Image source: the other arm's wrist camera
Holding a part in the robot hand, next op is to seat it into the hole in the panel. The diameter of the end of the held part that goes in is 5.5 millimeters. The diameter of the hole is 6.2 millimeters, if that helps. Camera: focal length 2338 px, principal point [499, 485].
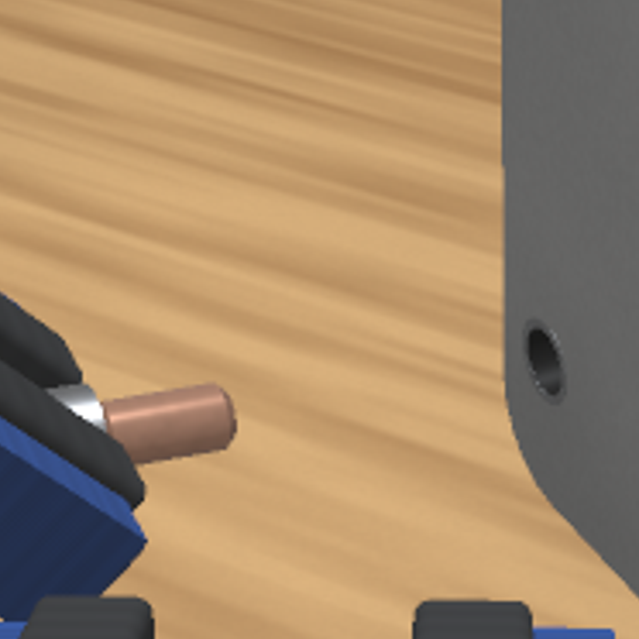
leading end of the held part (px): [228, 414]
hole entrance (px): [544, 361]
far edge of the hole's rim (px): [530, 365]
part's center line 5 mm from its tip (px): [168, 425]
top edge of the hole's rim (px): [534, 327]
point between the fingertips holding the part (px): [46, 473]
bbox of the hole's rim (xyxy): [527, 327, 562, 395]
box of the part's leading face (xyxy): [220, 391, 236, 438]
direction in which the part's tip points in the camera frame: [0.91, -0.18, 0.38]
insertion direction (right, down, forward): [0.88, -0.29, 0.38]
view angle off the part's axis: 74 degrees
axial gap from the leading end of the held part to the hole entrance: 30.0 mm
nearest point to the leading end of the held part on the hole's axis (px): [225, 459]
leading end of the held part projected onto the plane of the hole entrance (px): [554, 317]
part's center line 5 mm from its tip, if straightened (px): [170, 431]
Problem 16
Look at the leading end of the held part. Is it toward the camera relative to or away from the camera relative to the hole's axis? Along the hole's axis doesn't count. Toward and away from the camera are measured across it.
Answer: toward
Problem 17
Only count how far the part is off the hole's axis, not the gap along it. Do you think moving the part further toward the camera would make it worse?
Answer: Yes
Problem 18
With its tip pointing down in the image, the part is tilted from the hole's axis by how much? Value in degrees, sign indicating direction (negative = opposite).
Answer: 6
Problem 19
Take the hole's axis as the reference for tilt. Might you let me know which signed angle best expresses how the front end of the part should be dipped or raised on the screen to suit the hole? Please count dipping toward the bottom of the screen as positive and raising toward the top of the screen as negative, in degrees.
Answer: -6°
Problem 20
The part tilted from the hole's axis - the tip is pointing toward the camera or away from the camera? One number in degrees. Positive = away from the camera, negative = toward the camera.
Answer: 0
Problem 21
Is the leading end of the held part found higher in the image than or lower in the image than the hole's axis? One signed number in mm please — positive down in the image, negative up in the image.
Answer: -3.4
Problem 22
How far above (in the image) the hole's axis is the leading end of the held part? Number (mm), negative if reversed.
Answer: 3.4
